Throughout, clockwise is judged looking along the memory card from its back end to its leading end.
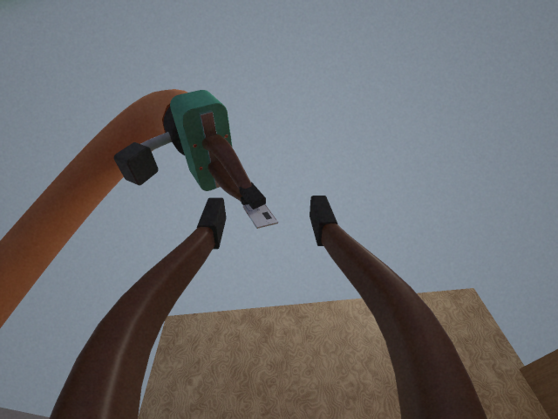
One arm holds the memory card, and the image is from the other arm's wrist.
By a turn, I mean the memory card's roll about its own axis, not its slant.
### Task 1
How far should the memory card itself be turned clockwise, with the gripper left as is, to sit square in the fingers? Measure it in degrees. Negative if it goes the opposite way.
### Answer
15
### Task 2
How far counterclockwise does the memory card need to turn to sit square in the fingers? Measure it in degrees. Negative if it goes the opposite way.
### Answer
-15
